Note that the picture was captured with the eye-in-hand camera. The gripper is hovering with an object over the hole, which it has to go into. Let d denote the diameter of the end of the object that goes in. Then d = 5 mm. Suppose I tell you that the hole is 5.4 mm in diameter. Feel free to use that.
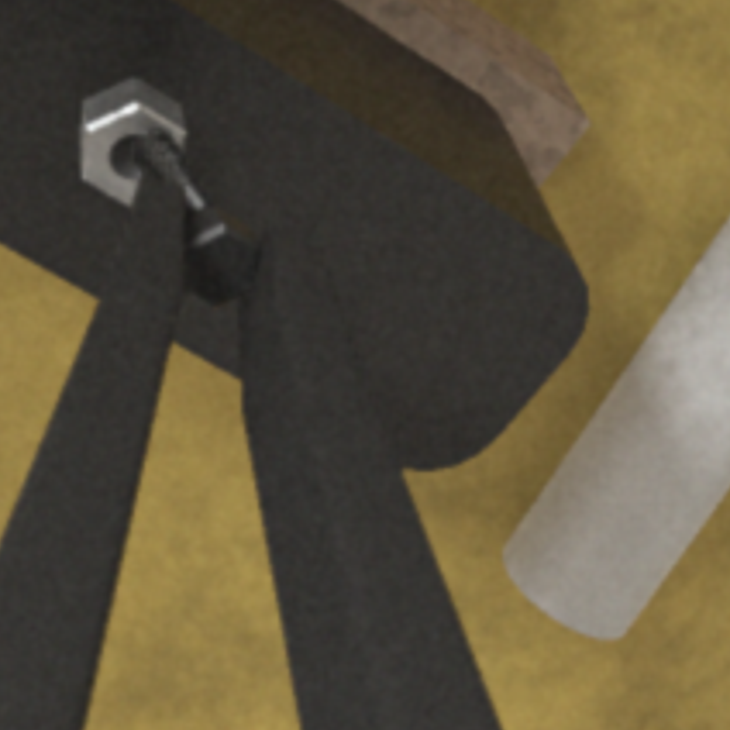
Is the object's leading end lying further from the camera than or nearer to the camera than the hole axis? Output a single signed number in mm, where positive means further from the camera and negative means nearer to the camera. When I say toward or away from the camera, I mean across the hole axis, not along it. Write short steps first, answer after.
Leading end at (154, 148), hole at (134, 156)
Gap along the axis ≈ 2.0 mm
Pushed straight in, it lands at (152, 140)
Its miss has a component of 13.7 px nearer to the camera
Scale that way ≈ 8.59 px/mm
Offset = 13.7 / 8.59 = 1.6 mm
Final answer: -1.6
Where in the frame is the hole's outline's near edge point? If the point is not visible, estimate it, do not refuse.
(130, 133)
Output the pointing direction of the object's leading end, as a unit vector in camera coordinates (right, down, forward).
[-0.27, -0.43, 0.86]
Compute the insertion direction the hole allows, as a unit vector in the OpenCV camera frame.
[-0.12, -0.45, 0.88]
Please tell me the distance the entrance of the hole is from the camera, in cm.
22.5 cm
